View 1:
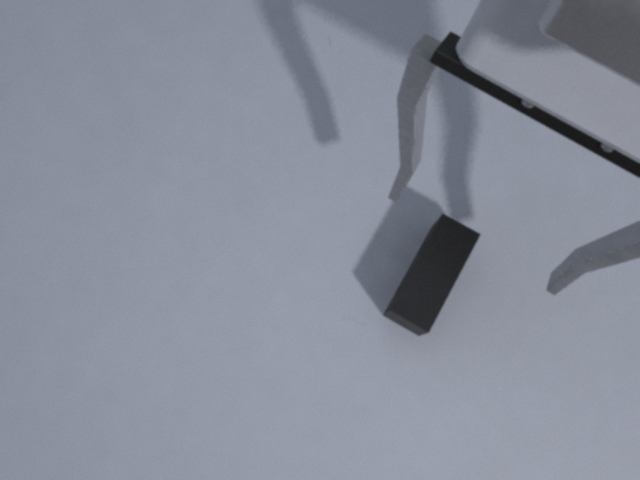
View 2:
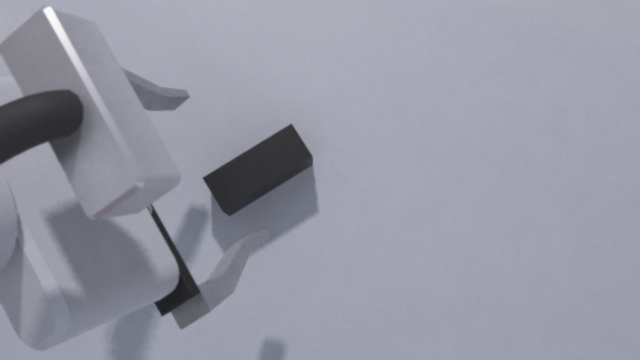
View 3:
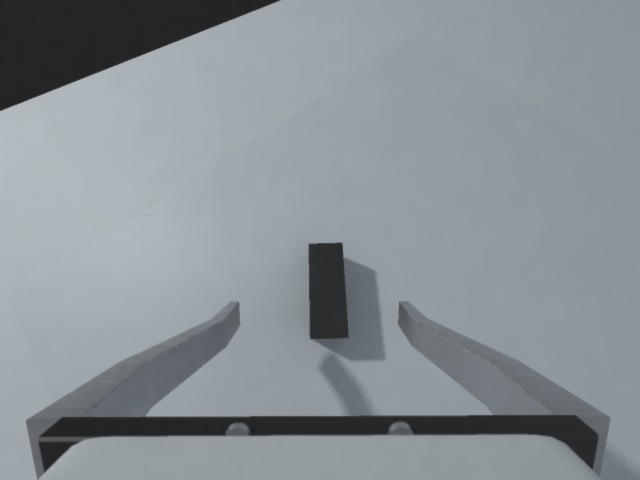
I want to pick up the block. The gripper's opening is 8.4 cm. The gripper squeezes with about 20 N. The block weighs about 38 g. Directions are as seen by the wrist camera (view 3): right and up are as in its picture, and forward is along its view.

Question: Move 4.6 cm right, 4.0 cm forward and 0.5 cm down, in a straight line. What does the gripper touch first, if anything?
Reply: The block
